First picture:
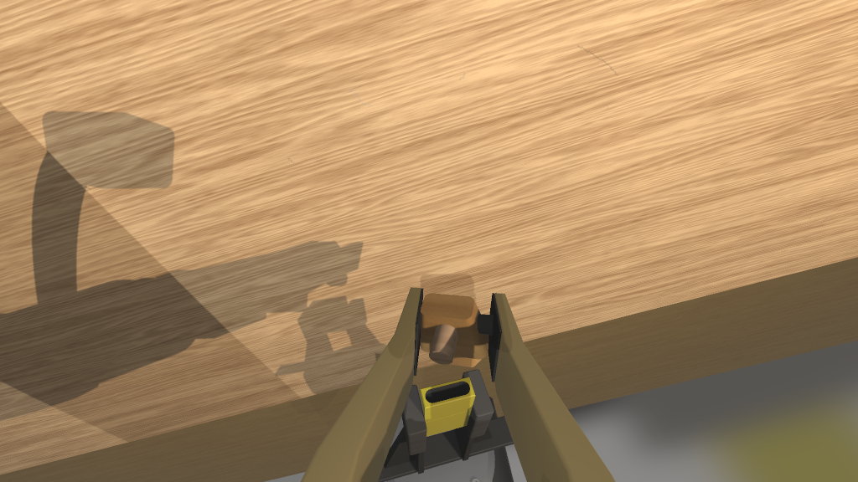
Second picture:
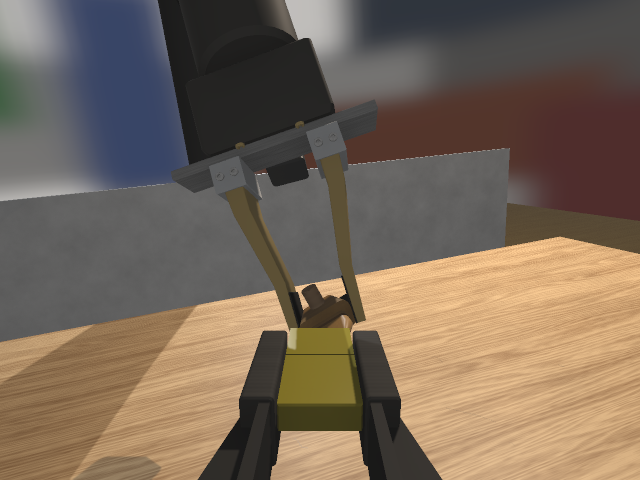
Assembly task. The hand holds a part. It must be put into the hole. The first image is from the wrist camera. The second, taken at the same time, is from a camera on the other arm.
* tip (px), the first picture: [459, 361]
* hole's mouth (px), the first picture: [447, 391]
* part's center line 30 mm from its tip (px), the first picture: [450, 320]
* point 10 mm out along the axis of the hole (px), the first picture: [449, 382]
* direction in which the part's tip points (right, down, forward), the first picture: [0.17, 0.73, 0.66]
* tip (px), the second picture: [335, 338]
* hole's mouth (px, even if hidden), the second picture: [320, 337]
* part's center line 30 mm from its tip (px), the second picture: [323, 315]
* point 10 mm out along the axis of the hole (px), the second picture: [320, 325]
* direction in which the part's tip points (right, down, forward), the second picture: [0.17, 0.11, -0.98]
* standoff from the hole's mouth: 12 mm
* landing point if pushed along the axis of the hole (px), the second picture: [337, 353]
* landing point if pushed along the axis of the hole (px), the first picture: [457, 372]
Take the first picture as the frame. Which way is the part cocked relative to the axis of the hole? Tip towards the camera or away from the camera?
towards
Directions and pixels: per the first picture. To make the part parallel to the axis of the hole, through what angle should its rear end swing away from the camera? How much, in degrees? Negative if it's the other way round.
-1.7
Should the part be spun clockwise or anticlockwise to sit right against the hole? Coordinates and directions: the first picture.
anticlockwise
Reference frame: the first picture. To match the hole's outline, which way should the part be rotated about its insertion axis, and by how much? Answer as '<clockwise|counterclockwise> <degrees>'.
counterclockwise 28.2
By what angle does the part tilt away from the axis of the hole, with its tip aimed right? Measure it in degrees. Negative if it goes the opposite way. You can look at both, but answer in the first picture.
11.5
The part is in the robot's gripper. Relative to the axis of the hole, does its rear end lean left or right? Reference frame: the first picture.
left
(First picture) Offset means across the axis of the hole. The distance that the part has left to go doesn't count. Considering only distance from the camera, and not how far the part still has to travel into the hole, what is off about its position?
It is too far from the camera
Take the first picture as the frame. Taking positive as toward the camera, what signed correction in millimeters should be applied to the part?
+9 mm
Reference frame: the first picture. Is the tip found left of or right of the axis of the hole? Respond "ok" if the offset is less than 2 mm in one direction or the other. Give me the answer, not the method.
right
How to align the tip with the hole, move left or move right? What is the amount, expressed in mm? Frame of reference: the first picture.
left, 3 mm
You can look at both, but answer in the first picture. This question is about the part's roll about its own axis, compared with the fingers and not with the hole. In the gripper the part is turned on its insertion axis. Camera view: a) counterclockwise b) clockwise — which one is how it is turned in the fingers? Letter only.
b
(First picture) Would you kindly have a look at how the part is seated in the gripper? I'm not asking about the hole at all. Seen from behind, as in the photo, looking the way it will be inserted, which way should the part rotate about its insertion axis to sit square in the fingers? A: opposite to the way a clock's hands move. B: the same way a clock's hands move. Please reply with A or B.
A
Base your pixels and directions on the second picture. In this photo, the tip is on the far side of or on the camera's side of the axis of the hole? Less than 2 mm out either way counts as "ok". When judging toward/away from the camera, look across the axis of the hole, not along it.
far side
